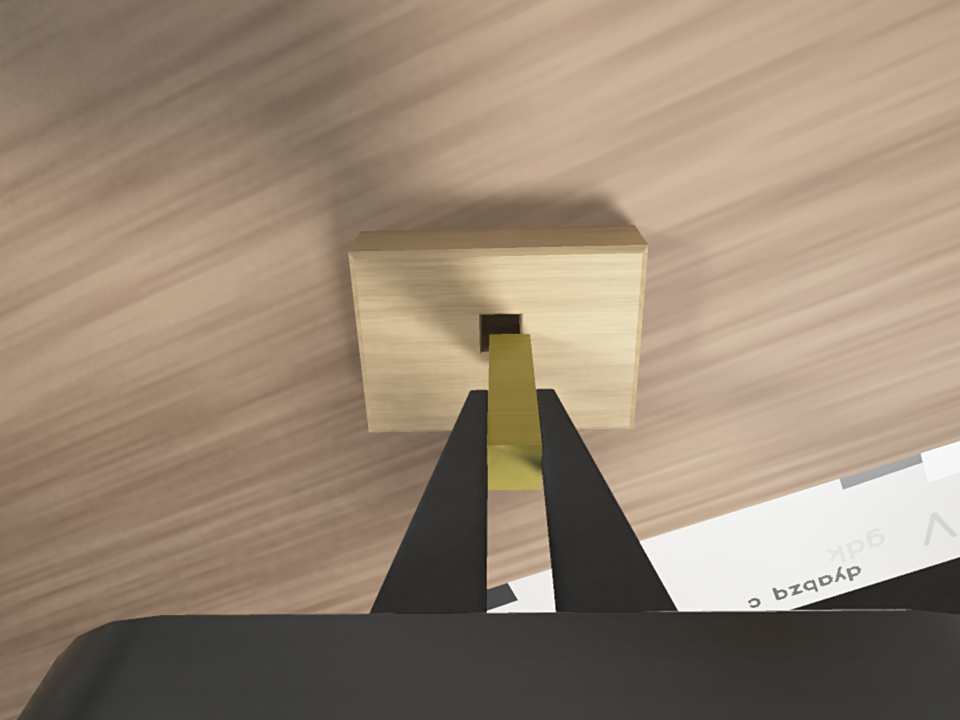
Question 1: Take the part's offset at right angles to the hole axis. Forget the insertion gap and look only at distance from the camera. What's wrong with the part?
Too far from the camera.

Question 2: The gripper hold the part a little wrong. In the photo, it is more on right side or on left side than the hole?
Right side

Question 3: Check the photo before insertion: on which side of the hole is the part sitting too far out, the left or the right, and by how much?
The right, 2 mm

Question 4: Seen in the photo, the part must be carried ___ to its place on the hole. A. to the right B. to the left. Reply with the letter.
B
